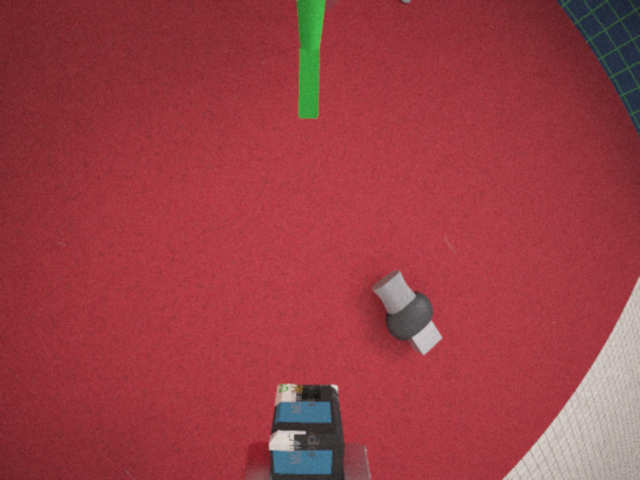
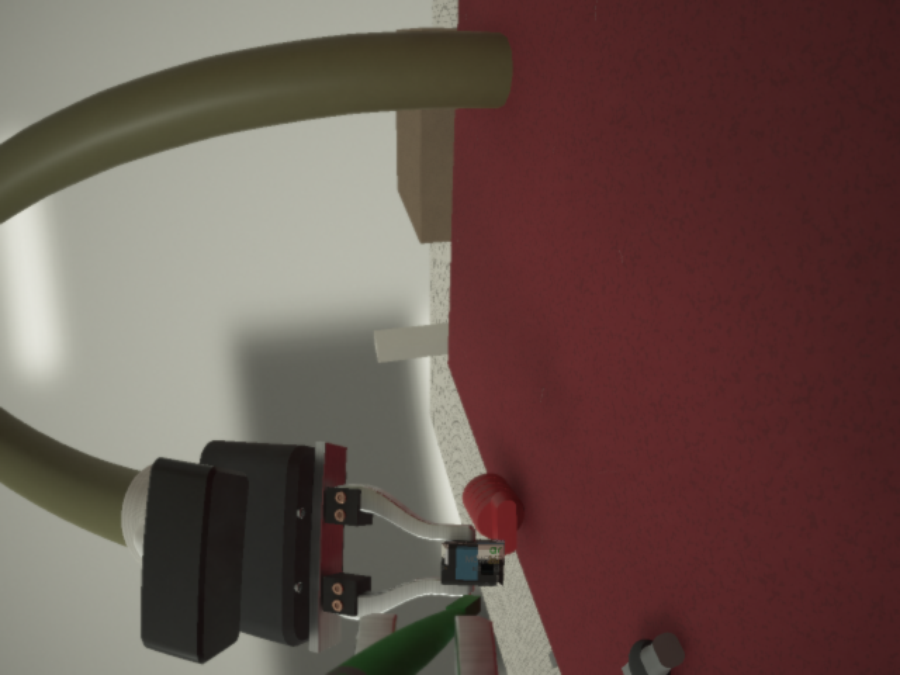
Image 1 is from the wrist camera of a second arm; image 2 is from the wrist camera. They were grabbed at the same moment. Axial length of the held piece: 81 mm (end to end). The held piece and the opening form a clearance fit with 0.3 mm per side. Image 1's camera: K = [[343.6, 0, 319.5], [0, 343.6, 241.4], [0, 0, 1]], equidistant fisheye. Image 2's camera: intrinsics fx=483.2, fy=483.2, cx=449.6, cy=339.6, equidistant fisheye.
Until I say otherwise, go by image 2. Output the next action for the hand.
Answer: Swing the held piece's back end 10 degrees right, pivoting on its tip. Move the held piece 1.8 mm toward the bottom of the picture. Then guide it straight in.
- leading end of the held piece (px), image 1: (308, 118)
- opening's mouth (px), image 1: (311, 393)
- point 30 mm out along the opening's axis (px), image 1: (312, 289)
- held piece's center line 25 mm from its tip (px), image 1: (310, 13)
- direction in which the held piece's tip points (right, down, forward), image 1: [-0.02, 0.94, 0.35]
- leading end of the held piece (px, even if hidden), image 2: (473, 602)
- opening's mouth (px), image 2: (487, 568)
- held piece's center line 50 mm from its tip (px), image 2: (392, 660)
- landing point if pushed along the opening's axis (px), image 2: (487, 564)
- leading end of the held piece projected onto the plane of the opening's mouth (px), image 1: (304, 393)
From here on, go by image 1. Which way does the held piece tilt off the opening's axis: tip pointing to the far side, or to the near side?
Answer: far side
